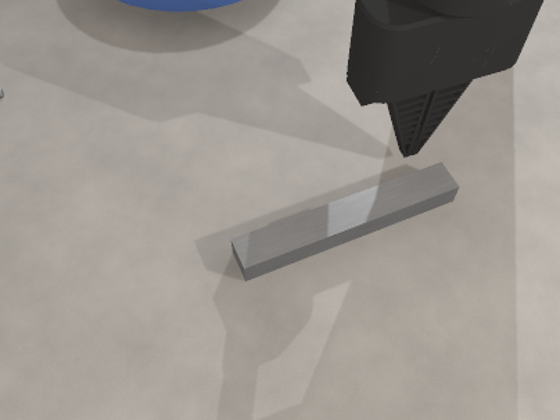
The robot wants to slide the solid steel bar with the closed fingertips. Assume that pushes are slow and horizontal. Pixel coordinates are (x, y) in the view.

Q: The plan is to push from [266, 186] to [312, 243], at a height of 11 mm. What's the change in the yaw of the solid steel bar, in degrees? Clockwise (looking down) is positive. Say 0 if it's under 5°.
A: -17
